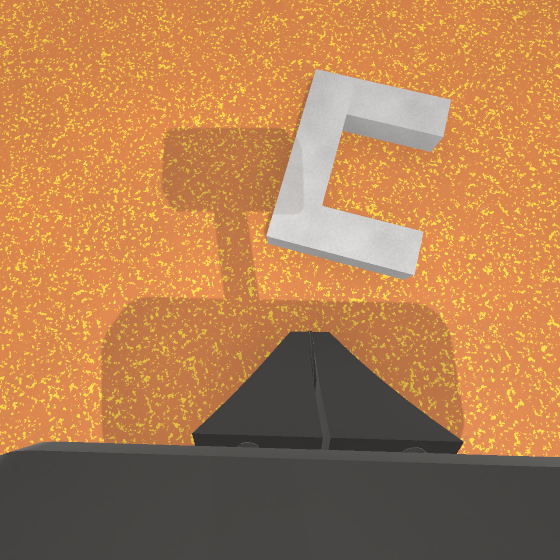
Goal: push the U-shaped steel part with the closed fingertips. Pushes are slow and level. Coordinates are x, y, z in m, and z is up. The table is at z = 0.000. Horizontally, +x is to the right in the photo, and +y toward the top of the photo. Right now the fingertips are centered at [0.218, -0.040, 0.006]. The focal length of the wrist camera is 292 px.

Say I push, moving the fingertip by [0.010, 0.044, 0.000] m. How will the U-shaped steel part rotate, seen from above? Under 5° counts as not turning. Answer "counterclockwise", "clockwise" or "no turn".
no turn

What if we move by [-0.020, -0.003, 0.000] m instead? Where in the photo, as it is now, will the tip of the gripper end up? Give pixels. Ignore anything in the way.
[260, 344]

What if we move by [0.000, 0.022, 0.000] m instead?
[308, 284]

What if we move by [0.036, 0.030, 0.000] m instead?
[394, 266]

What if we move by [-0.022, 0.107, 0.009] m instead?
[255, 88]
